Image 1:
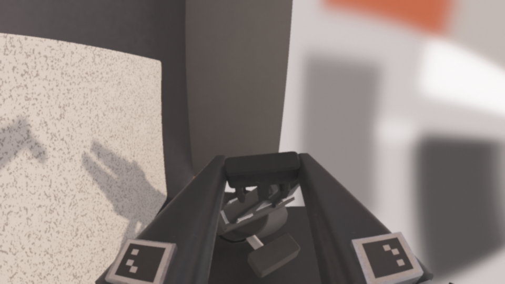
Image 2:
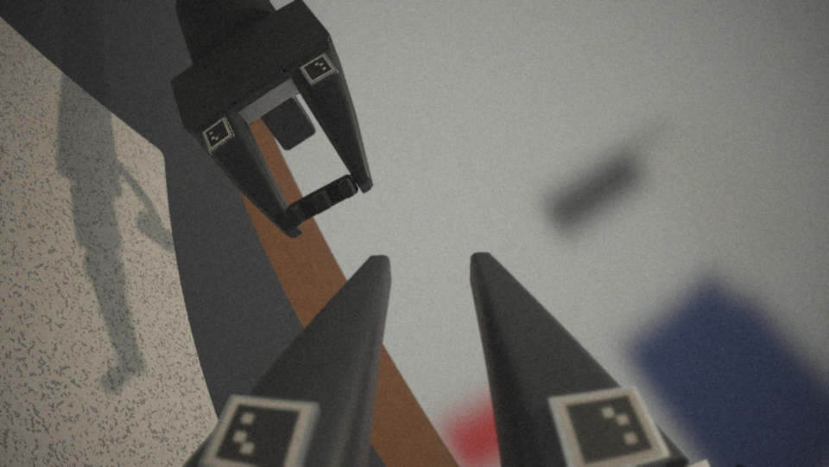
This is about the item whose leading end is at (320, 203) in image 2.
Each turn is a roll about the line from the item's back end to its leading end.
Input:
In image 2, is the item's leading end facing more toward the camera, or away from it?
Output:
toward

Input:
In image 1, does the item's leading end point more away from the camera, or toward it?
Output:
away

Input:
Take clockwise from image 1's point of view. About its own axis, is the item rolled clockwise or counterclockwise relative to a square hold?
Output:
counterclockwise
